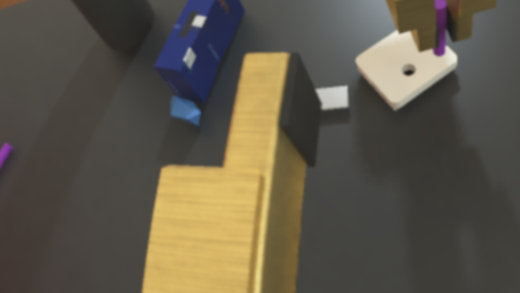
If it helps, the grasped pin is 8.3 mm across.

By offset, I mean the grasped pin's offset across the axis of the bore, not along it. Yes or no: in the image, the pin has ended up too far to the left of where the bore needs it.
No
